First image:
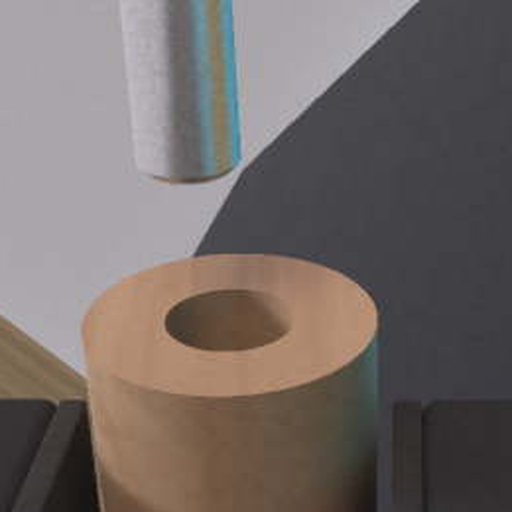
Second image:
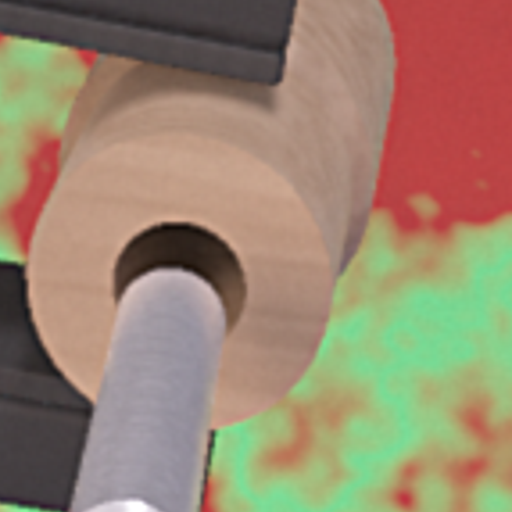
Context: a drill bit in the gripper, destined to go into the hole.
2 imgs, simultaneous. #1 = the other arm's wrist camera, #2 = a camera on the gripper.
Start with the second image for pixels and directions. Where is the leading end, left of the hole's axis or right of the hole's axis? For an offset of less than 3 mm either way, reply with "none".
none
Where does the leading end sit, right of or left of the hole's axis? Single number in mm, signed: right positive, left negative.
0.2
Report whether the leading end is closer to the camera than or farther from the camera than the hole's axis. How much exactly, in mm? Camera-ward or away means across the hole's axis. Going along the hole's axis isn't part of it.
closer, 2.2 mm
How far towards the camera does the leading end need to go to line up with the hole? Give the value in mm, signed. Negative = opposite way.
-2.2
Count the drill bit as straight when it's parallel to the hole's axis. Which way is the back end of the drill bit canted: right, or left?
It's canted right.
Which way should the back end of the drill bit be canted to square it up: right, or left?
It should be canted left.
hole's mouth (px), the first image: [229, 319]
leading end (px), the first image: [189, 169]
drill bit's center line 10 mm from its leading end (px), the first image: [177, 18]
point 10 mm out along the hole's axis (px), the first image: [221, 189]
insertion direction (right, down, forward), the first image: [0.01, 0.79, 0.61]
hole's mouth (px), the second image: [179, 287]
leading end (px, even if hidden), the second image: [171, 318]
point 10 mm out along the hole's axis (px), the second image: [161, 340]
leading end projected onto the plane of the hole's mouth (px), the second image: [191, 259]
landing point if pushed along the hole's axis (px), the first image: [201, 315]
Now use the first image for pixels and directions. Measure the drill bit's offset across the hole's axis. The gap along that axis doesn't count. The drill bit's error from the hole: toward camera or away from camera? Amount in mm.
Away from camera, 0.8 mm.
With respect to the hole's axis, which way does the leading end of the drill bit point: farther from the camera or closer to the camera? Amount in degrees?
closer, 3 degrees
